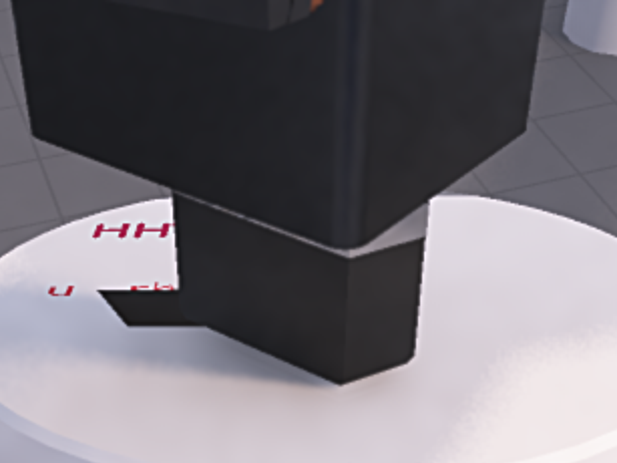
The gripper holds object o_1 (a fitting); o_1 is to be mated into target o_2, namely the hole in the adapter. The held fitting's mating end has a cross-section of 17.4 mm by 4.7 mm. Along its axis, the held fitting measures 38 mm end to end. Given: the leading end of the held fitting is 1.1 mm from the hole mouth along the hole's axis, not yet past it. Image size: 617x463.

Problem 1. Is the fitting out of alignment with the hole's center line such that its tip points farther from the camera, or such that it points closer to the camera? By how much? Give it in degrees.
Farther, 10°
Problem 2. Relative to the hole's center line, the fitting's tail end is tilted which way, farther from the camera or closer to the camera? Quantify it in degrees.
Closer, 10°
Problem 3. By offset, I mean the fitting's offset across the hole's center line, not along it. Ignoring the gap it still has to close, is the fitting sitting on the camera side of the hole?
Yes
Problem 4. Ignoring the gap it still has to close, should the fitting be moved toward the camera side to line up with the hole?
No
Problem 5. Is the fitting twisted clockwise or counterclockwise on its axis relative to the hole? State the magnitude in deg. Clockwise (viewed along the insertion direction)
Clockwise, 37°
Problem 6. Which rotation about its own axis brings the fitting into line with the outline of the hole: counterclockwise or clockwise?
Counterclockwise
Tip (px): (280,335)
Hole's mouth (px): (235,306)
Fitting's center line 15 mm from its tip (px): (280,110)
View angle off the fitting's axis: 56°
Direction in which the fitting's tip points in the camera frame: [0.00, 0.75, 0.66]
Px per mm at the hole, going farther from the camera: 5.5
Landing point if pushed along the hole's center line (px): (281,350)
